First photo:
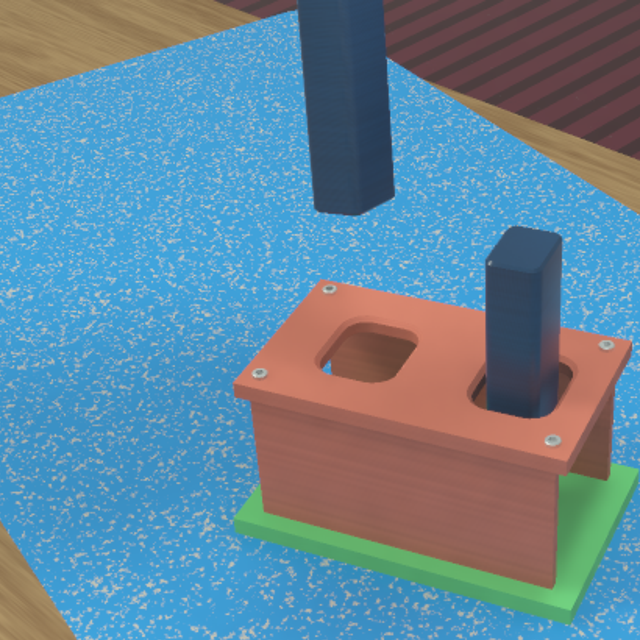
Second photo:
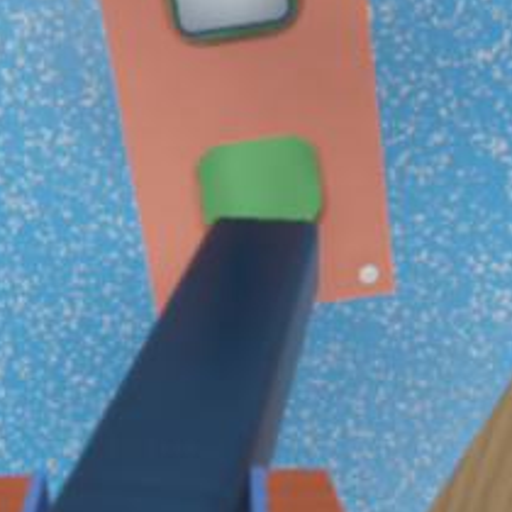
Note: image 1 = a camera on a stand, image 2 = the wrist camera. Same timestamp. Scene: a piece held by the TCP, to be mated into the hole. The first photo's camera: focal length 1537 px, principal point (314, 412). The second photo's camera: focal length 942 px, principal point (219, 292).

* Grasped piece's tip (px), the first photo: (355, 204)
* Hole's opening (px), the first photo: (369, 348)
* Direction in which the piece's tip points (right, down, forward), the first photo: [0.08, 0.92, 0.39]
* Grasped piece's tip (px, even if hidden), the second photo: (264, 255)
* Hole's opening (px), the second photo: (258, 189)
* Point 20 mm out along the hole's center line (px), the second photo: (261, 211)
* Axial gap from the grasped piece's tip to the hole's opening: 44.7 mm
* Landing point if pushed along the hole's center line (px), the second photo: (258, 197)
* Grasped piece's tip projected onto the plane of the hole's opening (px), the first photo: (364, 346)
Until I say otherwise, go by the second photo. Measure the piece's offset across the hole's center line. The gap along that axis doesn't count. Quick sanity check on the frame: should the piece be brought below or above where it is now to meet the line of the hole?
Above
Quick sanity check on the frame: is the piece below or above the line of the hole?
Below
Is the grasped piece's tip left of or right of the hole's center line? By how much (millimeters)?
0.1 mm left
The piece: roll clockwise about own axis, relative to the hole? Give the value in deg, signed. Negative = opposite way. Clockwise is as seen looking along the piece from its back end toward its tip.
7
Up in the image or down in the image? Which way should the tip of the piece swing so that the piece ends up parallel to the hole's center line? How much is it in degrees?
8° down
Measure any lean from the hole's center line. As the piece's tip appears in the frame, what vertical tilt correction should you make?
Tip tilted down
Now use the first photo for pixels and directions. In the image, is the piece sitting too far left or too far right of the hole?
Left
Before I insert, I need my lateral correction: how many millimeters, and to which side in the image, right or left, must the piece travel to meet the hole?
1.3 mm, right
